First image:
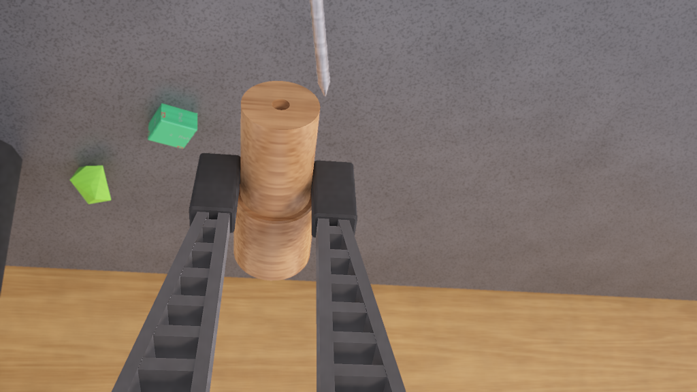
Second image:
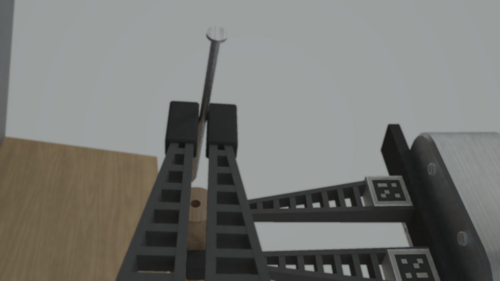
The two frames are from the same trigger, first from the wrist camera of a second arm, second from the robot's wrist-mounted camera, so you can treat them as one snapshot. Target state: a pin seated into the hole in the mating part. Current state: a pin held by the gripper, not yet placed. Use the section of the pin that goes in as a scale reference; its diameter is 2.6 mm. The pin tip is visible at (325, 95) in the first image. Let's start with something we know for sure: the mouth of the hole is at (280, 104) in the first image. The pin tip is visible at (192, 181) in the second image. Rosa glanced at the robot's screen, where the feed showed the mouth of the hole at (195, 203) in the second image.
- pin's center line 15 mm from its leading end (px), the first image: (319, 36)
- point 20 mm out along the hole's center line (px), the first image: (285, 19)
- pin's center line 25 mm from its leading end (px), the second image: (199, 141)
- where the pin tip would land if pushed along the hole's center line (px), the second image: (192, 185)
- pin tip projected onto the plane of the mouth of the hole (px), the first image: (324, 102)
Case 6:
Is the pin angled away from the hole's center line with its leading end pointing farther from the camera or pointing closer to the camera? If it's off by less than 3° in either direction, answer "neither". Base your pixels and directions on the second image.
farther
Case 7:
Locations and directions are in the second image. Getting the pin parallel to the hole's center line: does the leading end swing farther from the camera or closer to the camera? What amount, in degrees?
10° closer
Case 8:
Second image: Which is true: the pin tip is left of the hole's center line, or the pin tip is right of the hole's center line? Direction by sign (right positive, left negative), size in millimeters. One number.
-1.5
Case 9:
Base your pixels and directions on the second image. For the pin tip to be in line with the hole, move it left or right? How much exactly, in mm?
1.5 mm right
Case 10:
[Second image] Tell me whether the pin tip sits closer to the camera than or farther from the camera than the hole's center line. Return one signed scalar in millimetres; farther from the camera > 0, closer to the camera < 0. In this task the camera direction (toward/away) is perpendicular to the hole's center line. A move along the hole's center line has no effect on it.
9.1
